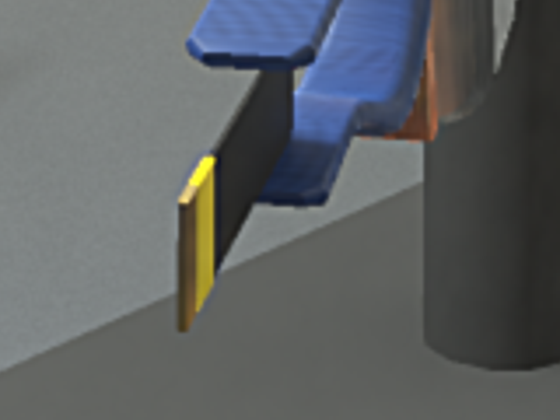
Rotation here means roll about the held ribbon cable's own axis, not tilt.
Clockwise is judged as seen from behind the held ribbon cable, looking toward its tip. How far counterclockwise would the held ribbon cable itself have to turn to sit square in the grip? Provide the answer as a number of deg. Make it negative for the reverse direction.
-6

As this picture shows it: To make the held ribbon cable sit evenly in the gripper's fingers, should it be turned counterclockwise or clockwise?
counterclockwise

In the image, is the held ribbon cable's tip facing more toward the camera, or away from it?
toward

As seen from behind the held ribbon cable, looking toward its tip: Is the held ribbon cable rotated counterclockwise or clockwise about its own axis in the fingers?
counterclockwise
